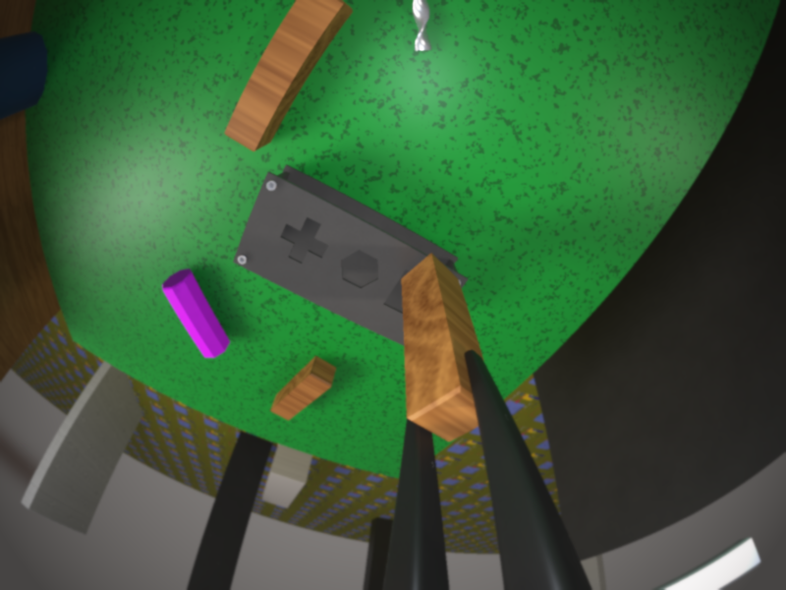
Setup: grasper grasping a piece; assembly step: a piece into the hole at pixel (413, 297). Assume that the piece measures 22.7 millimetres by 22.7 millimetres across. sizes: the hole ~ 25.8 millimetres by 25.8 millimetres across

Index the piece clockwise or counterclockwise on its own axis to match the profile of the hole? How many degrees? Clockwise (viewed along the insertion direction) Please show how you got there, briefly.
Across its tip, its midline runs from (416, 288) to (443, 266)
Matched to the hole, that would run from (420, 290) to (439, 263)
So it's rolled about 15° clockwise
=> 15° counterclockwise
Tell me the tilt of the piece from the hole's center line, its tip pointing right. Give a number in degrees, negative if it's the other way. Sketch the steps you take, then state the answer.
Tip at (429, 277)
50 mm back along its center line: (440, 334)
If it were straight, that would be at (441, 326)
The difference has a component of 2.6 px left
At about 2.29 px/mm, that's 2.6 / 2.29 = 1.1 mm
Its rear end leans asin(1.1 / 50) = 1° that way, so its tip points right
=> +1
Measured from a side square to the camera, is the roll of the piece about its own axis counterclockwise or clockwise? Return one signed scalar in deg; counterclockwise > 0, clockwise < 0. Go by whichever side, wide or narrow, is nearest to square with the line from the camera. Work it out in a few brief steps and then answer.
Across its tip, its midline runs from (416, 288) to (443, 266)
Square to the camera, that would run from (412, 281) to (447, 274)
So it's rolled about 33° counterclockwise
=> +33
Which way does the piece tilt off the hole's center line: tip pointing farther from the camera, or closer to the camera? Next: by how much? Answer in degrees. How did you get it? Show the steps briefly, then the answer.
Tip at (429, 277)
50 mm back along its center line: (440, 334)
If it were straight, that would be at (441, 326)
The difference has a component of 7.2 px farther from the camera
At about 1.88 px/mm, that's 7.2 / 1.88 = 3.8 mm
Its rear end leans asin(3.8 / 50) = 4° that way, so its tip points closer to the camera
=> 4° closer
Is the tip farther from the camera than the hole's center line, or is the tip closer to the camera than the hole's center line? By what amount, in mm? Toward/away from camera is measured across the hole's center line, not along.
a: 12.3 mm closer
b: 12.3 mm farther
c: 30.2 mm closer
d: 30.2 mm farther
a
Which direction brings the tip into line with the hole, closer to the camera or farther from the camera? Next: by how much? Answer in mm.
12.3 mm farther
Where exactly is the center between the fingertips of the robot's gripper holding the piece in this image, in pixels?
(444, 373)
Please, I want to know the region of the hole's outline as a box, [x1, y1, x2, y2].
[383, 269, 443, 322]
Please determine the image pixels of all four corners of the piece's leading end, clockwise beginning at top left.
(404, 277), (431, 254), (454, 277), (428, 299)
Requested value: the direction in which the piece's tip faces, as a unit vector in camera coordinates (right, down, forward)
[0.00, -0.54, 0.84]
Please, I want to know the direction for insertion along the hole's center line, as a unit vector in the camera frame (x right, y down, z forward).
[-0.01, -0.47, 0.88]
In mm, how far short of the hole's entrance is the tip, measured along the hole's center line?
3.5 mm
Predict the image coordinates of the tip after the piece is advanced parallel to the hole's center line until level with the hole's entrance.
(429, 275)
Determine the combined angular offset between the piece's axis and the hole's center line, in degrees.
5
